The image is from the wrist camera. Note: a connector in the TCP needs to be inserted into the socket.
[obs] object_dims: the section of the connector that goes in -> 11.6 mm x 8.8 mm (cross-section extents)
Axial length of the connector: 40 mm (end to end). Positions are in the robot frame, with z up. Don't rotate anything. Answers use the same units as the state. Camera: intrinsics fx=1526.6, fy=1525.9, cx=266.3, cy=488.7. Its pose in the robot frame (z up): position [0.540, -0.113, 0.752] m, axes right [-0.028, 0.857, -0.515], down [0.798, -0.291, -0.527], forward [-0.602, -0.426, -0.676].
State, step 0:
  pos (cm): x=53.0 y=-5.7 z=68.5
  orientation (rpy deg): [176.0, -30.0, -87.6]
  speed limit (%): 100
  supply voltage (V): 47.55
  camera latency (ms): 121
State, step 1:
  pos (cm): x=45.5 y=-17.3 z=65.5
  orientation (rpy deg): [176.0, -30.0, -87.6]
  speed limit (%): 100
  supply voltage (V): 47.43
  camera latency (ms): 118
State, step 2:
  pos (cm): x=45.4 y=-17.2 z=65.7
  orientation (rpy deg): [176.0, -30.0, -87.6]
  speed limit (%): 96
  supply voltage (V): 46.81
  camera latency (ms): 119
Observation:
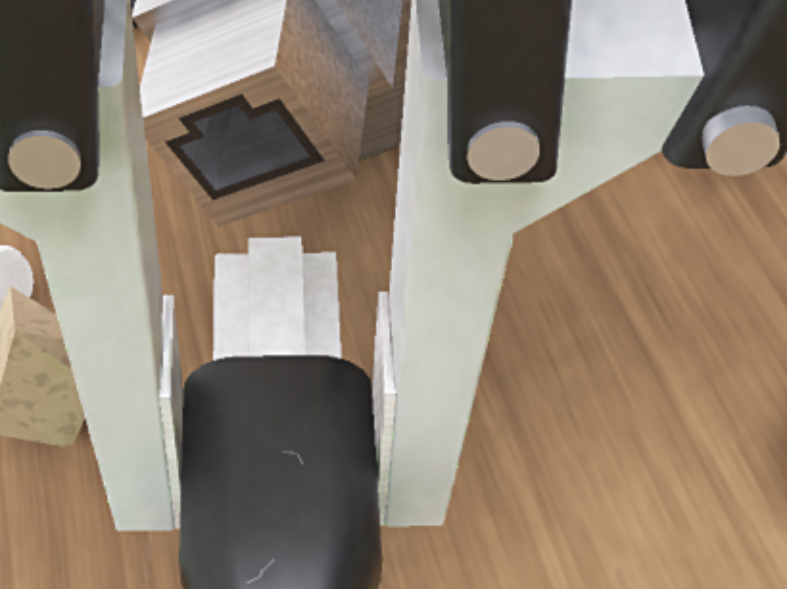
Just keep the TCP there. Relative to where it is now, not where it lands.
x=0.0 y=0.0 z=0.0

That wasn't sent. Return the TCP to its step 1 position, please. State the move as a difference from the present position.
x=0.1 y=-0.1 z=-0.2
